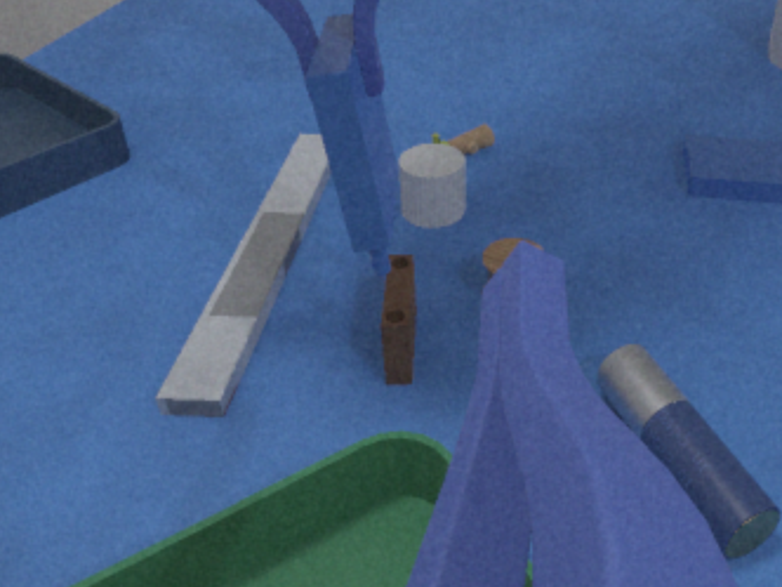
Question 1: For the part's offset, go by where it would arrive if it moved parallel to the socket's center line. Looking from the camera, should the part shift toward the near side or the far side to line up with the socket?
Far side

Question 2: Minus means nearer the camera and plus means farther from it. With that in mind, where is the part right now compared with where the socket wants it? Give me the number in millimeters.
-2.4 mm

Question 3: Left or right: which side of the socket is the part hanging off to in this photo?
left

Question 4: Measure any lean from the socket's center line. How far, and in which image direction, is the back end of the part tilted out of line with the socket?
7° to the left

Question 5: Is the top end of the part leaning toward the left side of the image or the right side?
Left side
